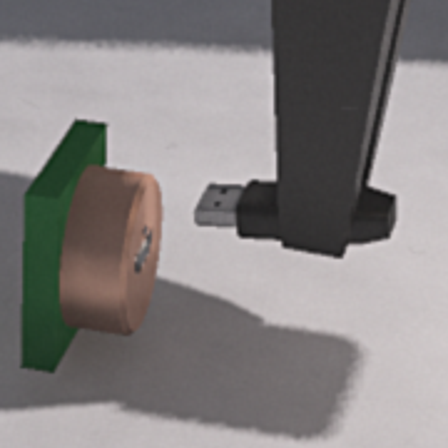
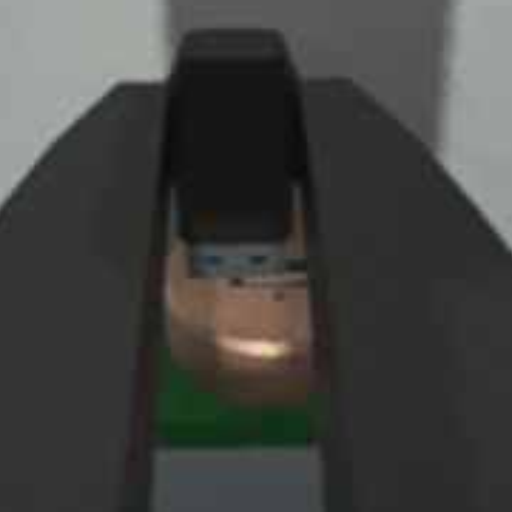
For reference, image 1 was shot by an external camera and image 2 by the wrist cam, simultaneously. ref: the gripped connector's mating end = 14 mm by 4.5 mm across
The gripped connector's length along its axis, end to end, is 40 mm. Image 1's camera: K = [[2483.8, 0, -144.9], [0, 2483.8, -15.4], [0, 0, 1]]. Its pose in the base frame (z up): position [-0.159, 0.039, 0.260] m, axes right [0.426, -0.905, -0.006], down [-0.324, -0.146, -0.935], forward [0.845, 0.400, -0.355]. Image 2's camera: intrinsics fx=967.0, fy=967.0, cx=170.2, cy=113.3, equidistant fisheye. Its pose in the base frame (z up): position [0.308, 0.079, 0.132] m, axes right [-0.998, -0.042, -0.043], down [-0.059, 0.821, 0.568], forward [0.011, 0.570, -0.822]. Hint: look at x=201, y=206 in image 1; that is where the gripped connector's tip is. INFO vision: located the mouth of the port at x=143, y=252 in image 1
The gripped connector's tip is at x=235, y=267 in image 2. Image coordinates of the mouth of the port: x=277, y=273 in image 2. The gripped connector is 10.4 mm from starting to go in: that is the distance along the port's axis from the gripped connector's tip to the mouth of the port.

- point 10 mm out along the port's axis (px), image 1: x=190, y=259
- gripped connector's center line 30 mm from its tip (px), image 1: x=344, y=214
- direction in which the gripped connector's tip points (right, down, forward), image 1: [-0.93, -0.02, 0.35]
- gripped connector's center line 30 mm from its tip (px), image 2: x=233, y=108
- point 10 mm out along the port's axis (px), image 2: x=279, y=226
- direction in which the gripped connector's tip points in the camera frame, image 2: [0.05, 0.76, 0.65]
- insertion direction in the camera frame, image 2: [0.05, 0.82, 0.57]
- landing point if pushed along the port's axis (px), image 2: x=236, y=316
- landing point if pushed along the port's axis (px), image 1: x=152, y=199
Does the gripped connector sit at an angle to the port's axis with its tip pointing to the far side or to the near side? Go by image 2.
far side
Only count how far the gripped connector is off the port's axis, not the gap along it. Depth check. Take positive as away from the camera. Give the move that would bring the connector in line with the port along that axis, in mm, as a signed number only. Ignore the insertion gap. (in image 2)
+9.6
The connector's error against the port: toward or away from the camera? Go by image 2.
Toward
